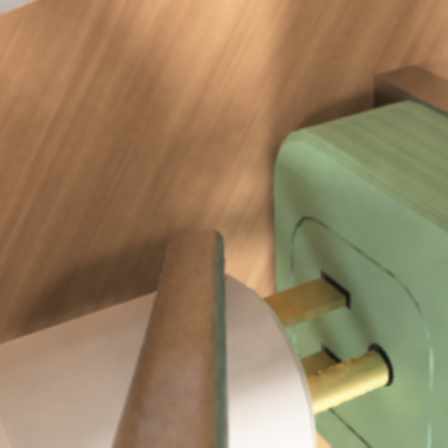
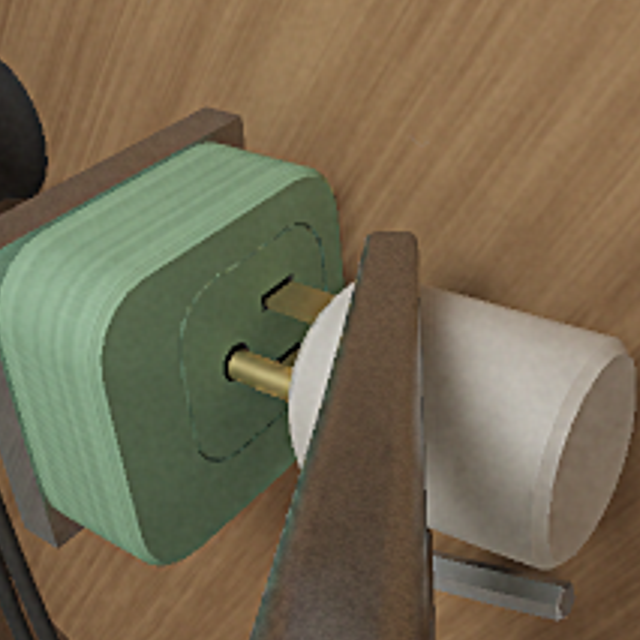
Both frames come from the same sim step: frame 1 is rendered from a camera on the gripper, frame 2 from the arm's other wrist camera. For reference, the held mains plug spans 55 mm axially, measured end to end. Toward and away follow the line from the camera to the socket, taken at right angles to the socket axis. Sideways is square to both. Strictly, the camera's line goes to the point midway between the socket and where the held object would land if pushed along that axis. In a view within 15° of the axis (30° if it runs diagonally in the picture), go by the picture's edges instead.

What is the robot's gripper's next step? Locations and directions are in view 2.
It's lined up and straight, so push it straight in.

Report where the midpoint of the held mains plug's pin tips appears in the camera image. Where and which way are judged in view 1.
(355, 345)

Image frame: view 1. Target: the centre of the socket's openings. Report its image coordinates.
(355, 343)

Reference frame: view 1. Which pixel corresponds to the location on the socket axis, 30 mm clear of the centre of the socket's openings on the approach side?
(168, 417)

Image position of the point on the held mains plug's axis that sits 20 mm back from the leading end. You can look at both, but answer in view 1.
(234, 393)

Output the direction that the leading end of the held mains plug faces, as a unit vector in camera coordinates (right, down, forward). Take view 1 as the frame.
[0.86, -0.20, 0.47]

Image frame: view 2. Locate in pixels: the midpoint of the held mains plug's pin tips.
(261, 344)

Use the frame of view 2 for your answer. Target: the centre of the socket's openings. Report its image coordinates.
(261, 343)

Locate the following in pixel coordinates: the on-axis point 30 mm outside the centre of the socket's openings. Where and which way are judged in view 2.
(430, 404)

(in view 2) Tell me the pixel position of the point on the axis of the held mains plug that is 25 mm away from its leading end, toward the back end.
(399, 394)

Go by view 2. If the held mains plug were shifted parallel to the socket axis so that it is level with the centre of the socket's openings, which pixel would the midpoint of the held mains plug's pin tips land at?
(260, 343)

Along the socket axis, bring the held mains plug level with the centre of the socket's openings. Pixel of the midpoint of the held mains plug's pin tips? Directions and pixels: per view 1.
(356, 344)

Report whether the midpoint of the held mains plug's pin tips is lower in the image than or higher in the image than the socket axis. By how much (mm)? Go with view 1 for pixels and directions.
0.2 mm lower
